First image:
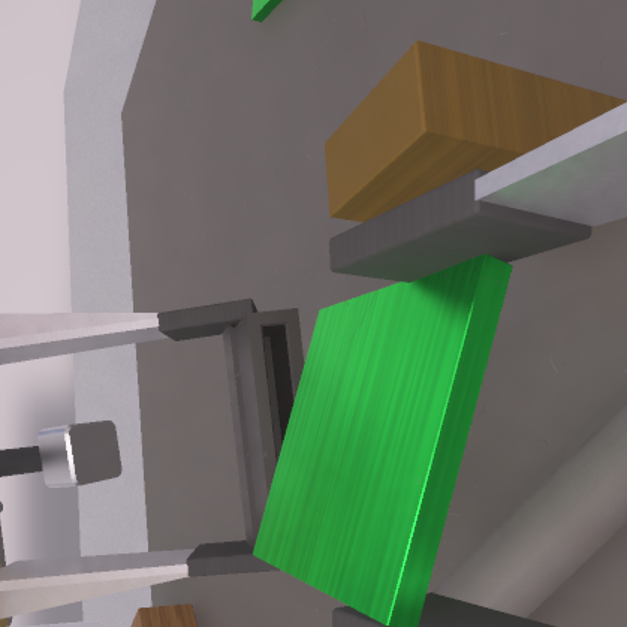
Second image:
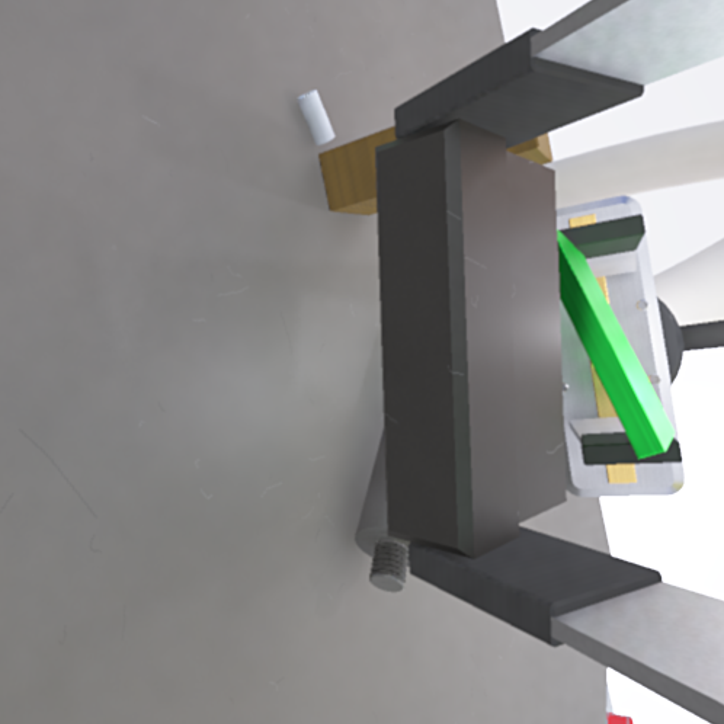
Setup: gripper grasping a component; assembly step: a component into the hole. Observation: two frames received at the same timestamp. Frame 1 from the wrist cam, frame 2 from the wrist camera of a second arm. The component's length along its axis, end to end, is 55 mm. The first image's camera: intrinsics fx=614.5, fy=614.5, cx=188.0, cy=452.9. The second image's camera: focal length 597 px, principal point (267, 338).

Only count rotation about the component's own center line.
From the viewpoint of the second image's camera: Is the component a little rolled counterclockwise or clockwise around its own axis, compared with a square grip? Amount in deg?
counterclockwise, 16°

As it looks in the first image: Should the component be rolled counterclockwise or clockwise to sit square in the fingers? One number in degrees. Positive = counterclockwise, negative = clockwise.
16

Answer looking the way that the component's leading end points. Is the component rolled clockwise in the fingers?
yes

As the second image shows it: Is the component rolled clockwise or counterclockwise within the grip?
counterclockwise
